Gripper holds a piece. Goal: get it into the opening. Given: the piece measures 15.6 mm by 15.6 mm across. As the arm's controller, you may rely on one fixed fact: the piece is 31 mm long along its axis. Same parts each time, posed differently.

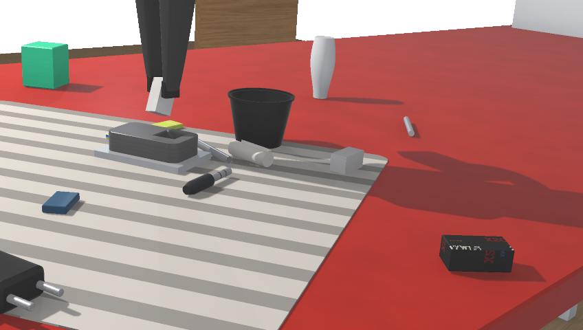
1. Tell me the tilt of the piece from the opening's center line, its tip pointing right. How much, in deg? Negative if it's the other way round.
-13
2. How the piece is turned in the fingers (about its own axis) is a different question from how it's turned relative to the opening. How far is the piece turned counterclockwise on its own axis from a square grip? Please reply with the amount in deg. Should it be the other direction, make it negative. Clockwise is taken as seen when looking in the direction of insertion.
0
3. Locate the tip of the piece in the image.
[157, 113]
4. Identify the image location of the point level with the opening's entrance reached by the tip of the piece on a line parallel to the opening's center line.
[157, 130]

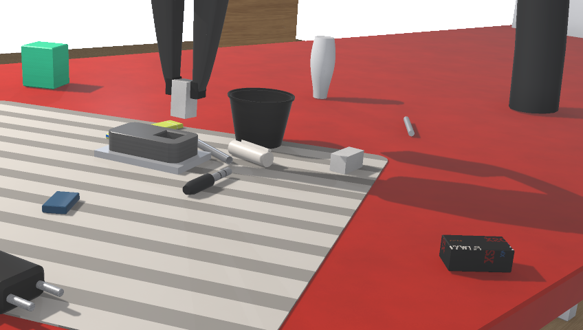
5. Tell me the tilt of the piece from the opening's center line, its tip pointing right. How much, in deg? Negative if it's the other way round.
-2
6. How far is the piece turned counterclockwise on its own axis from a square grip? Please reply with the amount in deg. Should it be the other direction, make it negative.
-7
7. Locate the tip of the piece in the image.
[183, 116]
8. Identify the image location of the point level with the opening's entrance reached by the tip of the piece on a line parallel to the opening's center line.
[183, 136]

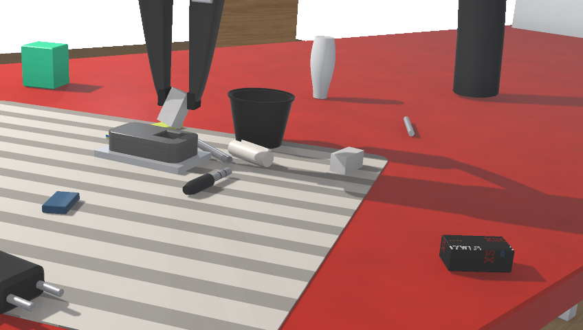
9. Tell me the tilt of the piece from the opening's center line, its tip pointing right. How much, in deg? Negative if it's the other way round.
-24
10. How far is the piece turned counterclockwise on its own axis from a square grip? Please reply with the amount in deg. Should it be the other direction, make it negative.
-7
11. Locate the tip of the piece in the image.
[168, 124]
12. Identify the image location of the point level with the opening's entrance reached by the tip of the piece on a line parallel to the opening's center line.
[168, 134]

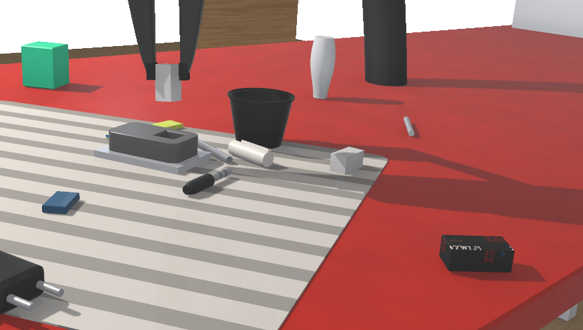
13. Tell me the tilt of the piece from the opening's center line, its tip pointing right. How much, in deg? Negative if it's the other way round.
+2
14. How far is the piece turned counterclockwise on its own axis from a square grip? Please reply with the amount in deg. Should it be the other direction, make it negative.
-25
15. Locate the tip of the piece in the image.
[168, 100]
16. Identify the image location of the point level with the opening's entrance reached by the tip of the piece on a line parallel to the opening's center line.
[168, 135]

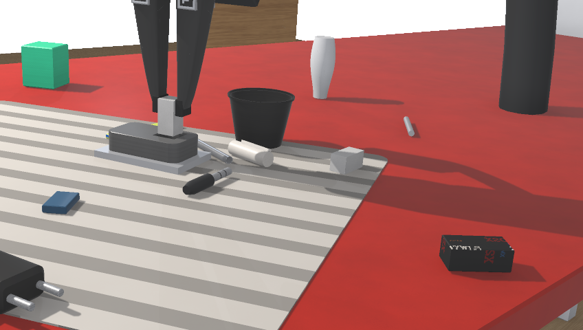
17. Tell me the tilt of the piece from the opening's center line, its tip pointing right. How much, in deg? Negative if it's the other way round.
0
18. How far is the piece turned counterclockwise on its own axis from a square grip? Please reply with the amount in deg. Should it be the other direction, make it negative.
0
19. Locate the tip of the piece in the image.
[170, 133]
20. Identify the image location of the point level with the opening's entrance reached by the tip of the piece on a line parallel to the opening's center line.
[170, 134]

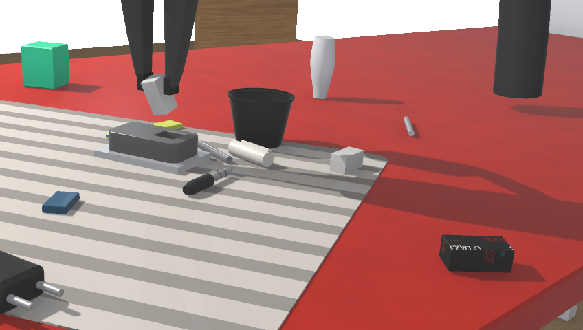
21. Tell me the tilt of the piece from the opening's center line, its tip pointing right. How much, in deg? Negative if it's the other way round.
+21
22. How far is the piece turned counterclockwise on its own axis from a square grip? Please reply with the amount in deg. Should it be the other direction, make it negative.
-2
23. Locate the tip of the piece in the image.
[165, 110]
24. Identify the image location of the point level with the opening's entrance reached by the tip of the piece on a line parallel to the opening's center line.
[165, 134]

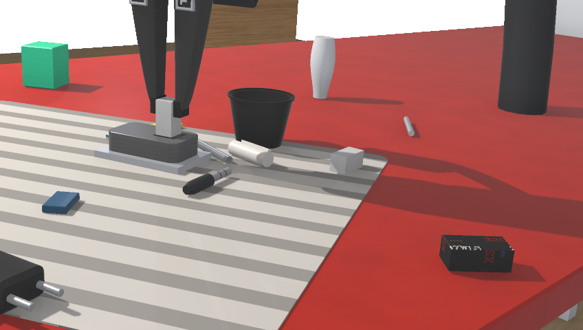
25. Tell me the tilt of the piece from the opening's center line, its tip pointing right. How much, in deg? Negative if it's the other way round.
0
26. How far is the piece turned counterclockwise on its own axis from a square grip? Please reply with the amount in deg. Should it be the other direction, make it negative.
0
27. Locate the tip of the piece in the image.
[168, 134]
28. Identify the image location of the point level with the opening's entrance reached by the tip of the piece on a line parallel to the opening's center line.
[168, 134]

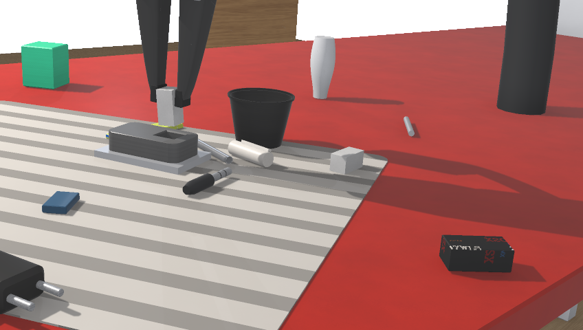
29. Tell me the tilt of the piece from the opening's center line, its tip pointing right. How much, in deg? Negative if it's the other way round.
+5
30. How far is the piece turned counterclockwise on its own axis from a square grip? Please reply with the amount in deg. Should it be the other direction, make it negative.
+1
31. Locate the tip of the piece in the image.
[171, 123]
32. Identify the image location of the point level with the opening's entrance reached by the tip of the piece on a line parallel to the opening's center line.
[171, 135]
